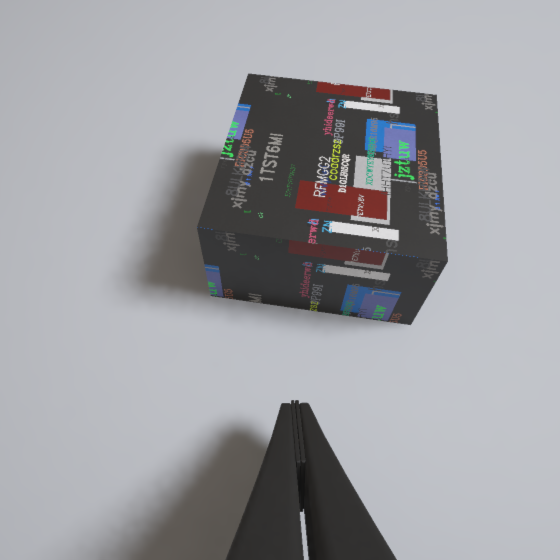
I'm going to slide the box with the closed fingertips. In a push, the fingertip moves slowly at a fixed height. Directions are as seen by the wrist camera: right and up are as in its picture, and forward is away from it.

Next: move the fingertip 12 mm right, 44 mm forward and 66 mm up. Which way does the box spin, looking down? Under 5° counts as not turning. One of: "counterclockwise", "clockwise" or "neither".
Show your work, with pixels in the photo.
The push goes from (294, 422) to (319, 224).
In the photo, it goes mostly up.
The center of mass is at (325, 193). Projected to the push's height, it's at (324, 202).
The push's line passes through the center of mass.
Pushing up, through the center of mass, slides it with almost no turn.
Answer: neither

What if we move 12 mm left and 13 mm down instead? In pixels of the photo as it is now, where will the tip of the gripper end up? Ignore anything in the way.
(254, 466)

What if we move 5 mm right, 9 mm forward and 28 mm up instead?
(307, 327)

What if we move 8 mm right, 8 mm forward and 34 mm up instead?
(317, 309)

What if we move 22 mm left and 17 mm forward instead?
(228, 406)
